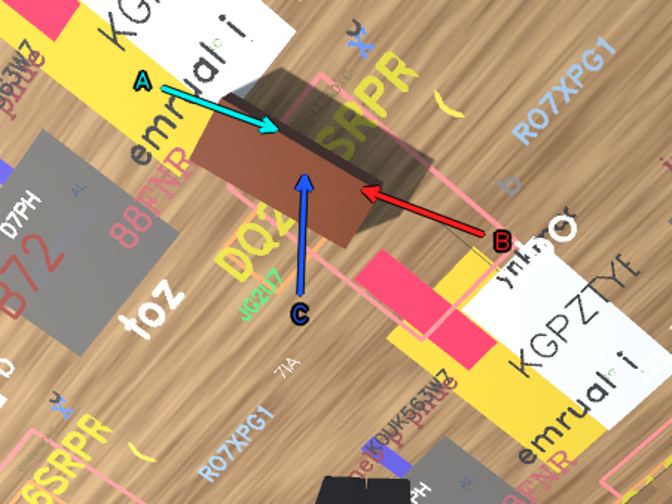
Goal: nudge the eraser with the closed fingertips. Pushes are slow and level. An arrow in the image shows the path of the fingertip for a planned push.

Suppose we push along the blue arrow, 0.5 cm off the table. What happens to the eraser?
It slides, and turns counterclockwise by about 30° (seen from above).

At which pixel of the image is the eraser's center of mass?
[288, 171]

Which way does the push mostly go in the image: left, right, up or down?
up

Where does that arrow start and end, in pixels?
From [300, 293] to [304, 177]
